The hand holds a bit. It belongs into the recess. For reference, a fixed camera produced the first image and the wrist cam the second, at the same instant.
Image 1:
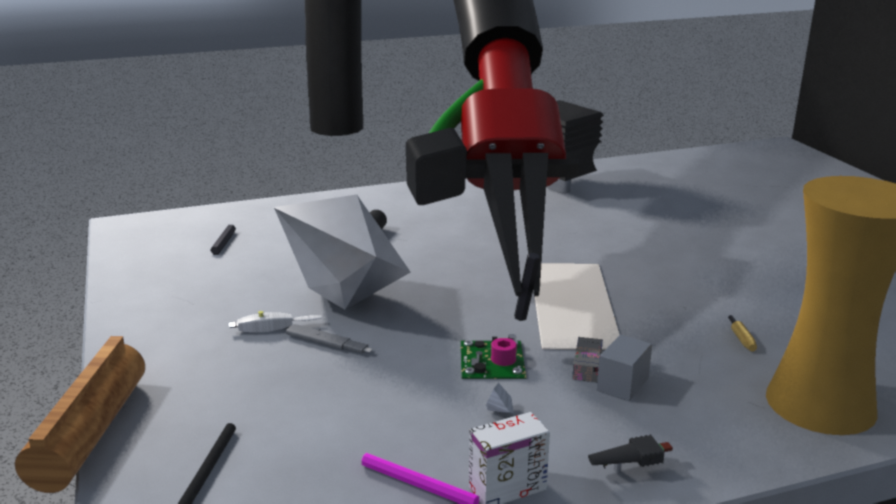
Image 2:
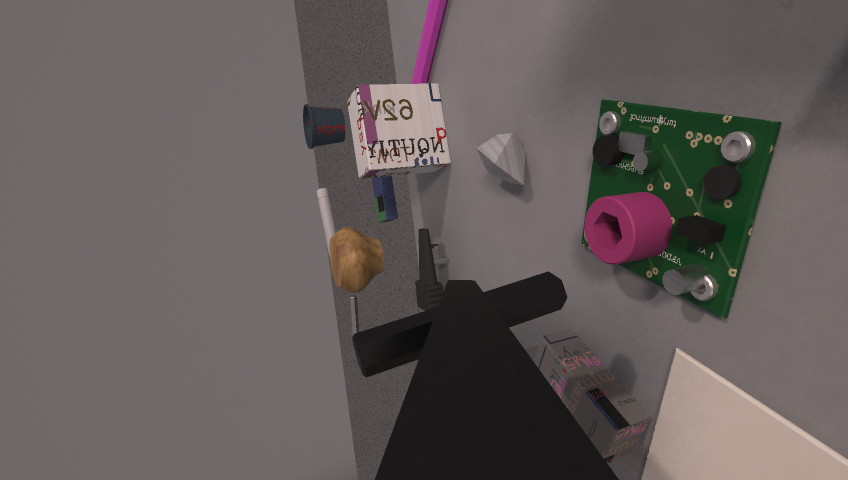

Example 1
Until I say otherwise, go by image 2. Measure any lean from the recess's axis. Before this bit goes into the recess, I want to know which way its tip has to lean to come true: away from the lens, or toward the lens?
Away from the lens
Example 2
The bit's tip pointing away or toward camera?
toward
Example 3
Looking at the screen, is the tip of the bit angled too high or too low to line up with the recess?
Too high
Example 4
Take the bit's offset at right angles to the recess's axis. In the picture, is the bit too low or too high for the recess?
It's too low in the picture.
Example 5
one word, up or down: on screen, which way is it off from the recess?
down
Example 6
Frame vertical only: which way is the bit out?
Toward the bottom
